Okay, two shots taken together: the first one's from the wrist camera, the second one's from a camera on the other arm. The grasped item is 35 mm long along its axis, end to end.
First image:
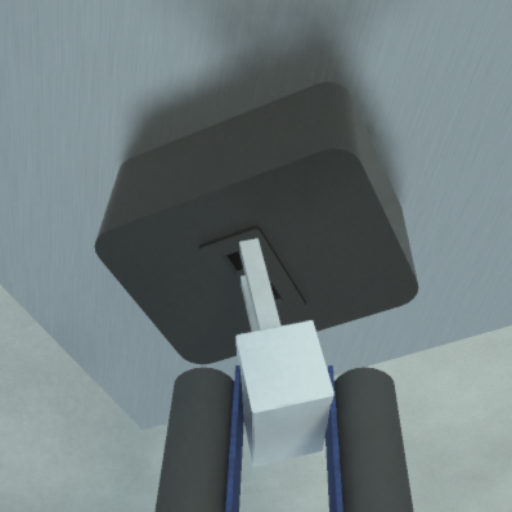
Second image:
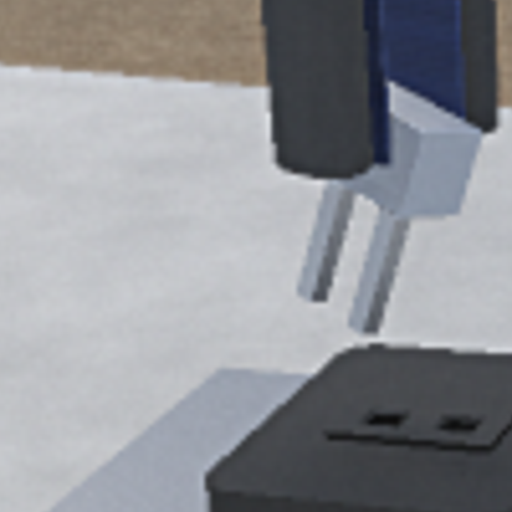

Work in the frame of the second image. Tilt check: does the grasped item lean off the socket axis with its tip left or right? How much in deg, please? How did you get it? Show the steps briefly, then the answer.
Tip at x=336, y=314
30 mm back along its center line: x=388, y=130
If it were straight, that would be at x=322, y=123
The difference has a component of 65.3 px right
At about 6.69 px/mm, that's 65.3 / 6.69 = 9.8 mm
Its back end leans asin(9.8 / 30) = 19° that way, so its tip points left
Answer: left, 19°

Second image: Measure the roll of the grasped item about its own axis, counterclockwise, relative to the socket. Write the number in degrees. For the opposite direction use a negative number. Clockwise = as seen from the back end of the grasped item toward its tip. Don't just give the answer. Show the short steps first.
Across its tip, its midline runs from x=303, y=293 to x=370, y=335
Matched to the socket, that would run from x=291, y=296 to x=381, y=332
So it's rolled about 24° clockwise
Answer: -24

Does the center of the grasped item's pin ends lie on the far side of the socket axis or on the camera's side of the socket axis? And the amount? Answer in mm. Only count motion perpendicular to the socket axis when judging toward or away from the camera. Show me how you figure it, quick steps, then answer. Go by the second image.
The second image: tip at x=336, y=314, socket at x=421, y=420
The first image: tip at x=249, y=263, socket at x=253, y=279
Let g be the gap along the axis, d the offset away from the second image's camera, and s the offset to the right in the second image
s ≈ -12.0 mm
In the second image it looks 17.2 mm out along the axis: 0.93 g + 0.37 d + 0.01 s = 17.2
In the first image it looks -3.2 mm out along the axis: 0.7 g - 0.55 d + 0.45 s = -3.2
Solving: g = 13.4 mm, d = 13.1 mm
Answer: far side, 13.1 mm
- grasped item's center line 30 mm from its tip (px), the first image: x=284, y=406
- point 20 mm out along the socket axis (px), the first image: x=250, y=348
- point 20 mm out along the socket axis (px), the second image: x=414, y=295
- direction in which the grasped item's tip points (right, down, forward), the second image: [-0.27, 0.86, 0.43]
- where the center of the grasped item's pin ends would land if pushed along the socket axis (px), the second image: x=342, y=394
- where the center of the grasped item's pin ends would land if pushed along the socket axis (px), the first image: x=251, y=219
